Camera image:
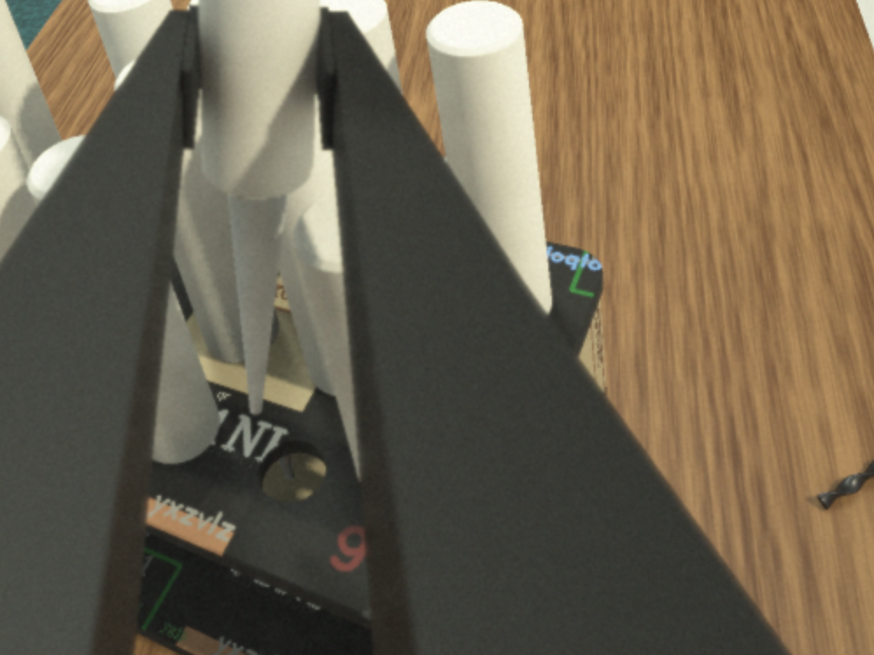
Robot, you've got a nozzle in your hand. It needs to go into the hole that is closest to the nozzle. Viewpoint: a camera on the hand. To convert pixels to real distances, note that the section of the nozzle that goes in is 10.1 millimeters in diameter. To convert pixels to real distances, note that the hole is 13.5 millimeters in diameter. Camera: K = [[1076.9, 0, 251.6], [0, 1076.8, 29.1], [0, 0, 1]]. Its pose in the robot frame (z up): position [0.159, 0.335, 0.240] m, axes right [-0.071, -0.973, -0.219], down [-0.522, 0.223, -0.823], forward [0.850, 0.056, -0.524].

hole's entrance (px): (291, 470)
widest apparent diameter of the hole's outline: 69 px
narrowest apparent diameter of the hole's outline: 59 px
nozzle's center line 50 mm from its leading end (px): (257, 183)
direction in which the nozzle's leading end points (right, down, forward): [0.00, 0.87, 0.48]
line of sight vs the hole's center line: 37°
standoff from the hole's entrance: 27 mm
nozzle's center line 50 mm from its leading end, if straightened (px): (185, 202)
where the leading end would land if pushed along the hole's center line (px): (286, 499)
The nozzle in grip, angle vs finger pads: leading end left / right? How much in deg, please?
0°
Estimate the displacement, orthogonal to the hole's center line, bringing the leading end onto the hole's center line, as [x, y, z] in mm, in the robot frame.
[6.0, -1.7, 0.0]
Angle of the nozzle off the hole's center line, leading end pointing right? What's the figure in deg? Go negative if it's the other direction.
-13
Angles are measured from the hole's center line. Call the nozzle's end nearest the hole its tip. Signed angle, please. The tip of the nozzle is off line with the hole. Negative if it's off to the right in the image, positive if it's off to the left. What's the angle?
13°
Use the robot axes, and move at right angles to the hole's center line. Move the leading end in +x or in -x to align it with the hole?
+x
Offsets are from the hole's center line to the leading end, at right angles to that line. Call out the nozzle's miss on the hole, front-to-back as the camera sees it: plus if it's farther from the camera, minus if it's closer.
-6 mm
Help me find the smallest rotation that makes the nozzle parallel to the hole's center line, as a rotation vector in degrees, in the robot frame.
[-13, -3, 0]
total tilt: 13°
